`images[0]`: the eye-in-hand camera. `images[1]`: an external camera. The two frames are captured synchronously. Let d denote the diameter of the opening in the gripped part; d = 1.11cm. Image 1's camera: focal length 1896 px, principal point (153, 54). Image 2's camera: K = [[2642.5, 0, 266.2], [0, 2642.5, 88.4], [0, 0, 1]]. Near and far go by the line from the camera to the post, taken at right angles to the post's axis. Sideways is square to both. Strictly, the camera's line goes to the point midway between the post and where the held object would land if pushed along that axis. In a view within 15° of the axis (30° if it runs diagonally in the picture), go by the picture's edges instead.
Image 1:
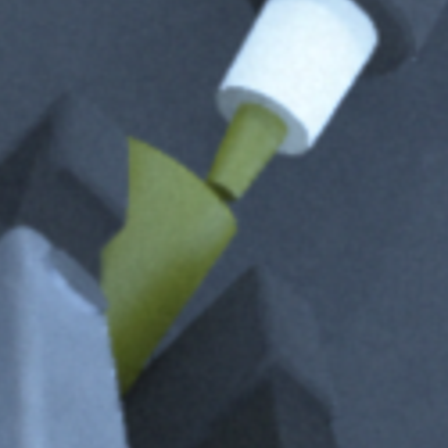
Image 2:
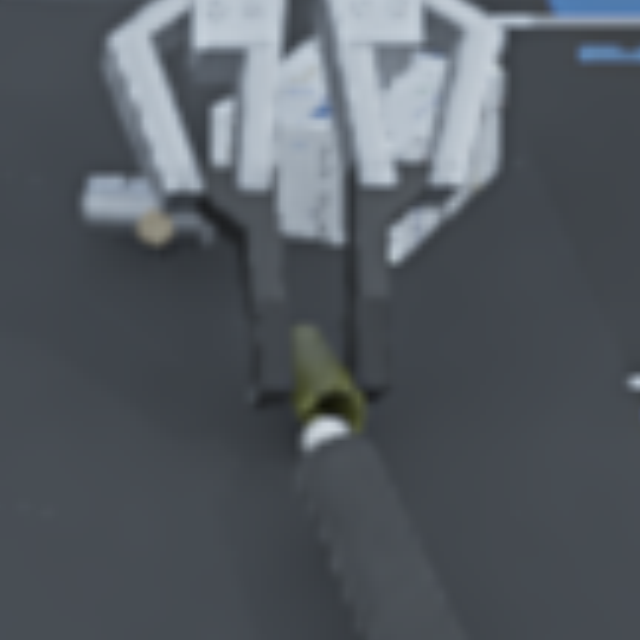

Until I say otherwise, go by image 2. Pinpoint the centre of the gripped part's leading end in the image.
(334, 414)
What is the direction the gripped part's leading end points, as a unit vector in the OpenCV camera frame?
[0.18, 0.23, -0.96]
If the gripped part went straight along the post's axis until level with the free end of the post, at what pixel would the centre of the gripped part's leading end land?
(337, 419)
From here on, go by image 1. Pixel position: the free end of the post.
(220, 192)
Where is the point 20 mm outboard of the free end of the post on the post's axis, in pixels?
(98, 395)
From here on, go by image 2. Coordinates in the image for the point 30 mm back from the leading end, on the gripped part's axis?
(306, 367)
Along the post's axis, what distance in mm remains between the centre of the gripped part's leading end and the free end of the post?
2.2 mm
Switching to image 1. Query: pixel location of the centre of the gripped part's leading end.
(169, 183)
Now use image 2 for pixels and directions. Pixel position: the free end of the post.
(317, 421)
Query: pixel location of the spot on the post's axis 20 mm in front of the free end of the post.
(297, 376)
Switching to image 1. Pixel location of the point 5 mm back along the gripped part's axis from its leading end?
(134, 232)
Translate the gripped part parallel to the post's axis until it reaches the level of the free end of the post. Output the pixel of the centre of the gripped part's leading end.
(182, 161)
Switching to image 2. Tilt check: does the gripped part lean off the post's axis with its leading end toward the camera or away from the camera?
toward
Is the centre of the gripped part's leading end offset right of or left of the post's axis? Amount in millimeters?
right, 3.8 mm
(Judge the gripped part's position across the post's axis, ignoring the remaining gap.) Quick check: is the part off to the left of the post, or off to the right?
It's off to the right.
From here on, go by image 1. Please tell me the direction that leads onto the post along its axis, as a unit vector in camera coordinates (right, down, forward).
[0.49, -0.75, 0.44]
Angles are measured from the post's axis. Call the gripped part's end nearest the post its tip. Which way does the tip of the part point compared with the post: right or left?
Right
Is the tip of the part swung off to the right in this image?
Yes.
